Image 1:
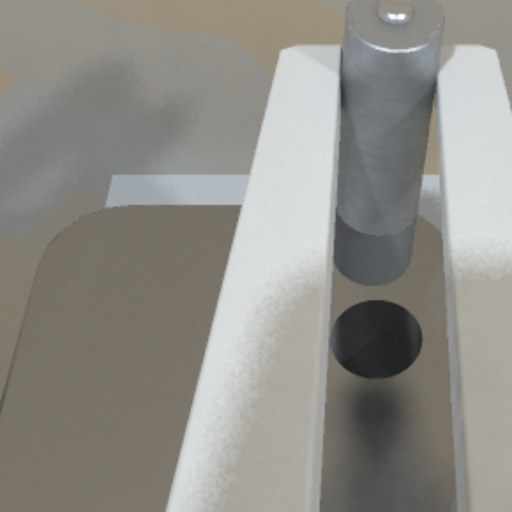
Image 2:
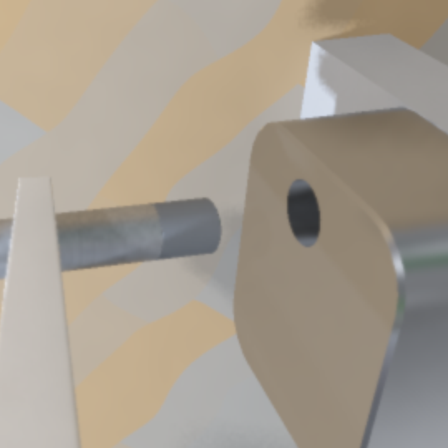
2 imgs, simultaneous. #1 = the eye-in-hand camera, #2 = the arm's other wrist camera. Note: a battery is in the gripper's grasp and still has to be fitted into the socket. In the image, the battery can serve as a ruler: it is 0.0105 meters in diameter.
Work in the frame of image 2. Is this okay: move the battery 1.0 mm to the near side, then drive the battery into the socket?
Not yet. Tilt the battery's back end 5° to the far side, pivoting on its leading end. Then make that move, and slide it straight in.
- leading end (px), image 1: [371, 253]
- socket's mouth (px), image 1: [376, 338]
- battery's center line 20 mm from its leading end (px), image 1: [381, 157]
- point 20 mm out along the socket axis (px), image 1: [375, 249]
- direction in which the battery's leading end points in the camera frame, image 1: [-0.07, 0.70, 0.71]
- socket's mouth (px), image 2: [303, 213]
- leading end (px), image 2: [209, 225]
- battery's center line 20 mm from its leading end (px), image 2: [107, 237]
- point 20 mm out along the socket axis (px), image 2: [201, 226]
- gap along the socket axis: 18.0 mm
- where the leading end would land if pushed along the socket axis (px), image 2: [300, 213]
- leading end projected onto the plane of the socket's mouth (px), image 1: [372, 333]

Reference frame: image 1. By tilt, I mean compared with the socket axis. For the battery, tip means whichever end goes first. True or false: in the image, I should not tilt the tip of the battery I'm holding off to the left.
True

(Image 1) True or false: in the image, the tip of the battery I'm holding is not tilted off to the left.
False
